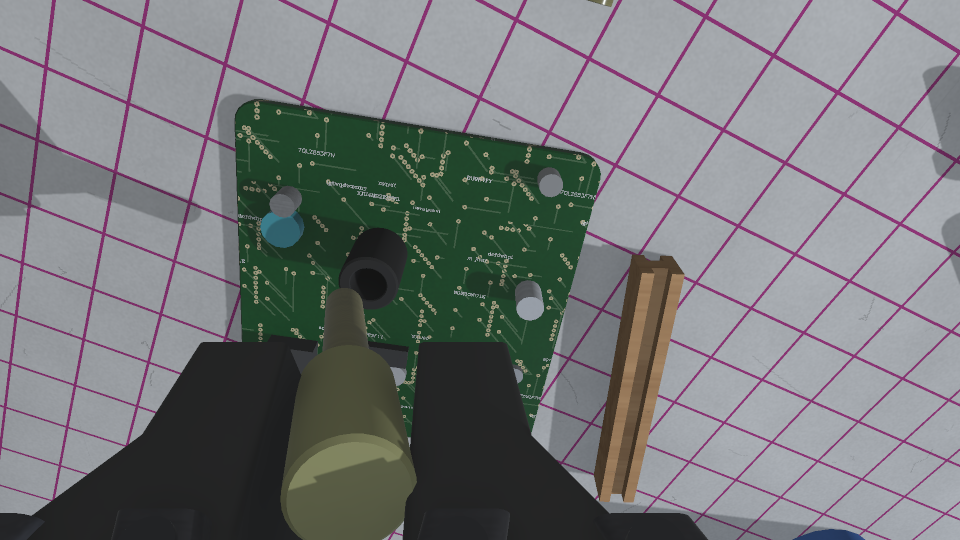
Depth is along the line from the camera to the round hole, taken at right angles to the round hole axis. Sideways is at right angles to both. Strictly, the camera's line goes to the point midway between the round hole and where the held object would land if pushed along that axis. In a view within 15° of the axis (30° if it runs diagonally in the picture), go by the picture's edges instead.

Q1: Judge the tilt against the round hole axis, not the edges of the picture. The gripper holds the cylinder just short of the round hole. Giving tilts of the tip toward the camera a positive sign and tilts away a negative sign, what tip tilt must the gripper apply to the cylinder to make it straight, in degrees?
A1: +17.2°
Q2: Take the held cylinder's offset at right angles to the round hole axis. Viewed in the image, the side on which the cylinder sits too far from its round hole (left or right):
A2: Left
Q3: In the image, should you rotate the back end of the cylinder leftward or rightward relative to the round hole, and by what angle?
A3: Leftward, 7.7°
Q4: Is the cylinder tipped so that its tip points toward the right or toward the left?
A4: Its tip points toward the left.
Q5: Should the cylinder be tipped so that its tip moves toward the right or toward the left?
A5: Its tip should move toward the right.
